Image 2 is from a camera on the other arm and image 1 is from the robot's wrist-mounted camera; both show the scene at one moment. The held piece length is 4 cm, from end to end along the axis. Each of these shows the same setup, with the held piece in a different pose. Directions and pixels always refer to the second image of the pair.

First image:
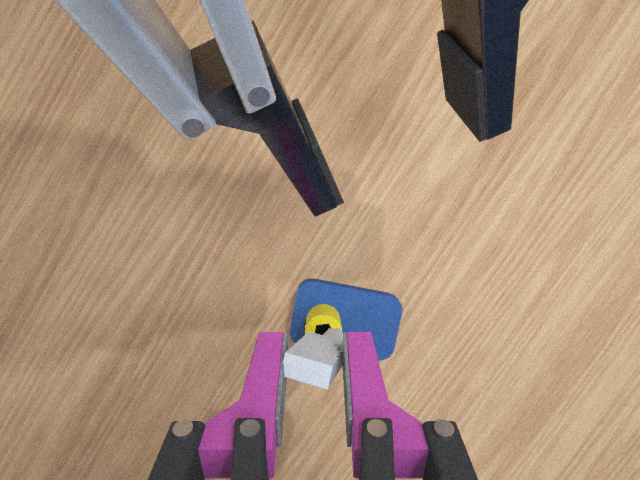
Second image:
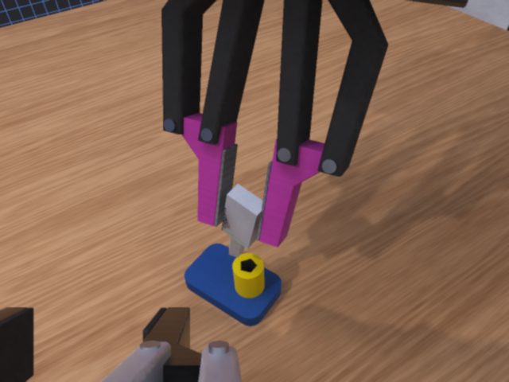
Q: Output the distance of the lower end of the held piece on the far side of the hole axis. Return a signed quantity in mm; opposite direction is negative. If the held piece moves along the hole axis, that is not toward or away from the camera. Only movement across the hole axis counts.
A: -0.3
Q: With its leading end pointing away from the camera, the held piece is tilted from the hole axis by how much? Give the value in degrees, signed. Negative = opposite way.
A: 11.1
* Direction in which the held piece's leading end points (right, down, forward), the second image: [-0.14, 0.57, 0.81]

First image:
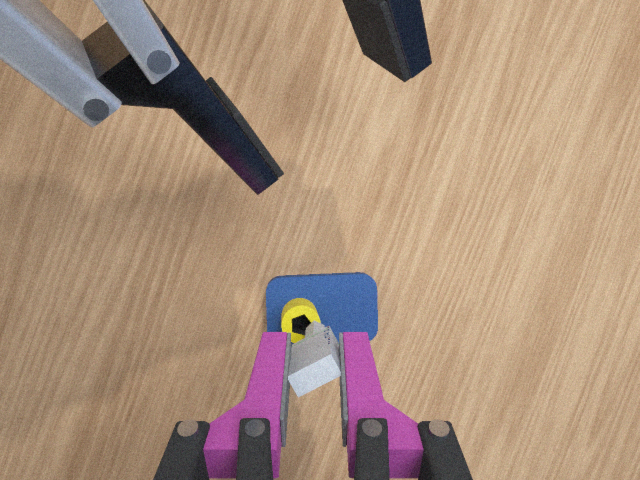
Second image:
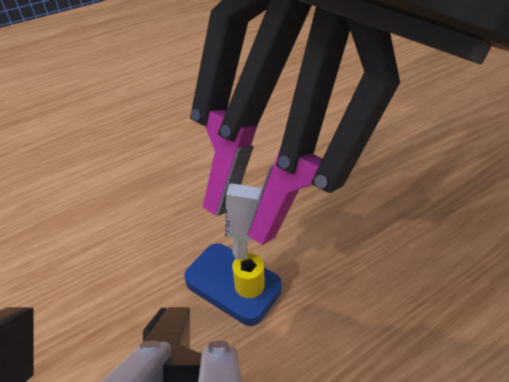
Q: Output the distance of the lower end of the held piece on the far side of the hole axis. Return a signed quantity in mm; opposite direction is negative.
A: 4.0
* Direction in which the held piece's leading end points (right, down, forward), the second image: [-0.07, 0.71, 0.70]

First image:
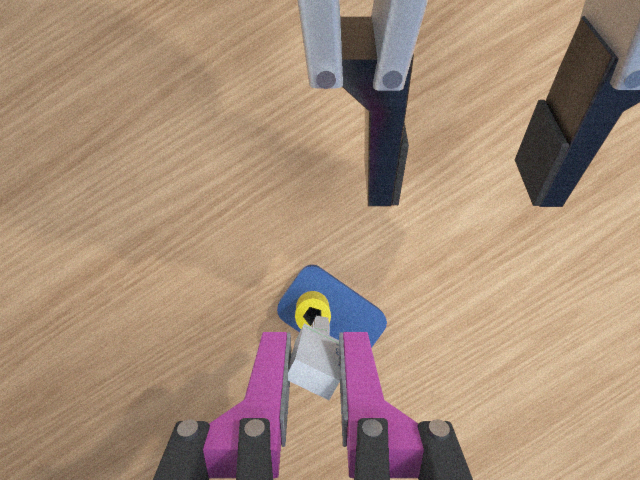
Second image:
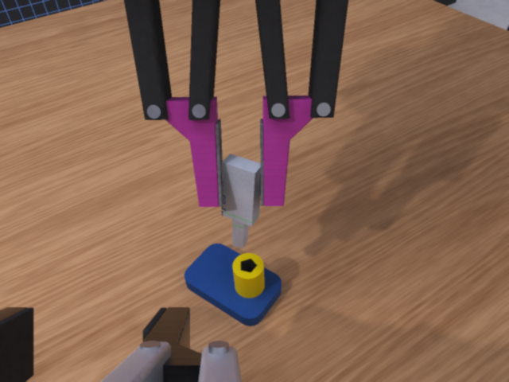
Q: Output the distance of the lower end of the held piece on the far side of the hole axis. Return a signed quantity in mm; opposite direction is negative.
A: -1.9
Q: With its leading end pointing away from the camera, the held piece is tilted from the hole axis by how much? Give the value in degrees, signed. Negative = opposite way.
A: -6.3
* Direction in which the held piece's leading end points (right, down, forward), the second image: [-0.05, 0.79, 0.62]

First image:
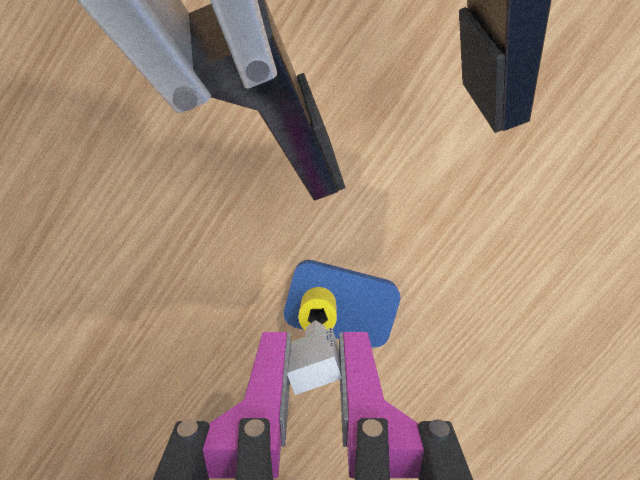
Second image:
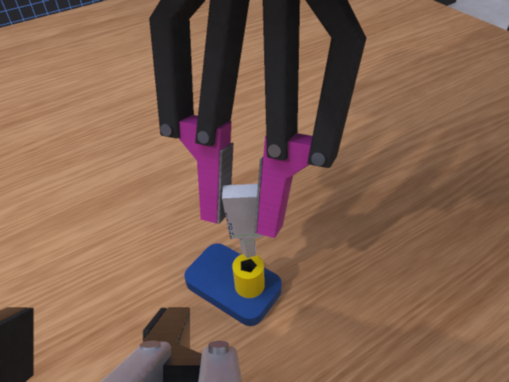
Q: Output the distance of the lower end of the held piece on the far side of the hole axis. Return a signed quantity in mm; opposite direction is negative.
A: 1.4
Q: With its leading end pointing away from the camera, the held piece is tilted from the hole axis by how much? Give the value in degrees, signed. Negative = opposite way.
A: 2.6
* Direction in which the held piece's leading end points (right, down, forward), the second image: [0.08, 0.67, 0.74]
